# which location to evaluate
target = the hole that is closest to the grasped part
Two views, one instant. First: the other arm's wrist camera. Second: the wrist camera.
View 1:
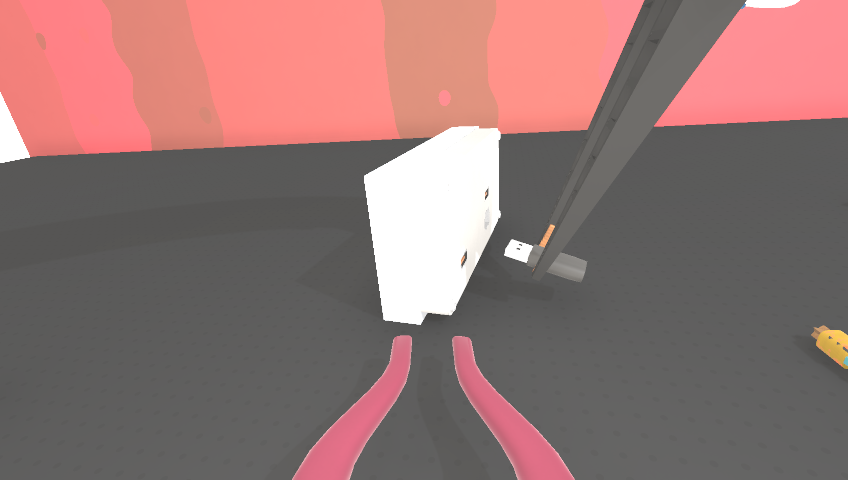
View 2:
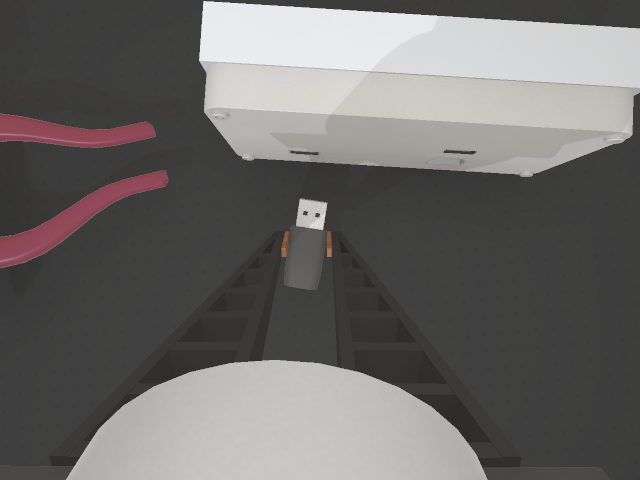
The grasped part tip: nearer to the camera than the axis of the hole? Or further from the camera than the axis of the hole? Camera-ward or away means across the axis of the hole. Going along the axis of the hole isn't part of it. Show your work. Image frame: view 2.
View 2: leading end at (313, 200), hole at (304, 152)
View 1: leading end at (507, 247), hole at (464, 259)
Let g be the gap along the axis, d the offset away from view 2's camera, and s the offset to the right in view 2
s ≈ 5.3 mm
In view 2 it looks 20.0 mm out along the axis: 0.97 g + 0.24 d = 20.0
In view 1 it looks -7.9 mm across the axis (down is positive): 0.91 d - 0.41 s = -7.9
Solving: g = 22.2 mm, d = -6.3 mm
Final answer: Nearer

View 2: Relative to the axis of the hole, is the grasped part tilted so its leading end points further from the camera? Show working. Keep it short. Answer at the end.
If it were straight, the grasped part would be seen about 82° from end-on
It's seen about 96° from end-on
Its back end leans 96 - 82 = 14° further from the camera, so its leading end points nearer to the camera
Final answer: No

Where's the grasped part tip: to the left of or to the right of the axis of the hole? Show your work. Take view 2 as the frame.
Leading end at (313, 200), hole at (304, 152)
Gap along the axis ≈ 22.2 mm
Pushed straight in, it lands at (316, 150)
Its miss has a component of 12.0 px to the right
Scale that way ≈ 2.26 px/mm
Offset = 12.0 / 2.26 = 5.3 mm
Final answer: Right

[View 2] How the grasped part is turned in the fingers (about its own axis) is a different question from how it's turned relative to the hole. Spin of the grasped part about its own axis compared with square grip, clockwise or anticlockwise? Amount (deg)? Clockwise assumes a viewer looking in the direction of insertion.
2 degrees anticlockwise
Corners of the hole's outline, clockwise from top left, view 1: (466, 249), (467, 258), (461, 268), (460, 259)
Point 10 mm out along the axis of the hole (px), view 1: (482, 260)
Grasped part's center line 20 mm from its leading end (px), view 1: (545, 259)
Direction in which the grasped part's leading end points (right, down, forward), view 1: [-0.90, -0.31, 0.29]
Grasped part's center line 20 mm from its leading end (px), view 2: (306, 245)
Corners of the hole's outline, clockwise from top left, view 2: (290, 150), (318, 152), (318, 155), (290, 153)
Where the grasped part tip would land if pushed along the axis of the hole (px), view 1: (466, 244)

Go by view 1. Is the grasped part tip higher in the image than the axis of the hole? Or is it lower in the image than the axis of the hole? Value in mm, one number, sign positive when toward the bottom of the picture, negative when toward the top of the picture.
-7.8
